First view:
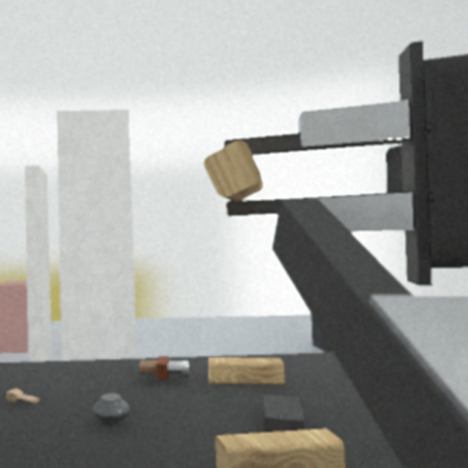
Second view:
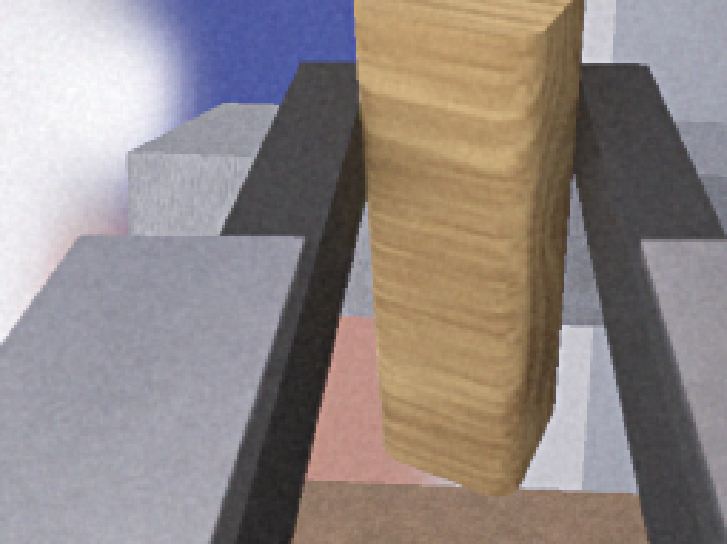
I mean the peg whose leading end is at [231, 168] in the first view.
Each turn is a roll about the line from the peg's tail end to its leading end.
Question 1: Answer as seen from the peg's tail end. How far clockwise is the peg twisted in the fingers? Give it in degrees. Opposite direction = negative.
23
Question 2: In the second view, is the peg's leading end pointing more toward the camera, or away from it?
away
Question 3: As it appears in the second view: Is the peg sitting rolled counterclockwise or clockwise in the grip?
clockwise
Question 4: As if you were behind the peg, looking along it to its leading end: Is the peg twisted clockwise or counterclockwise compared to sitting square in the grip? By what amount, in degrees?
23° clockwise
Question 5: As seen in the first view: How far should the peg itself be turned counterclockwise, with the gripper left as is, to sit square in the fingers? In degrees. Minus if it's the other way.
-23
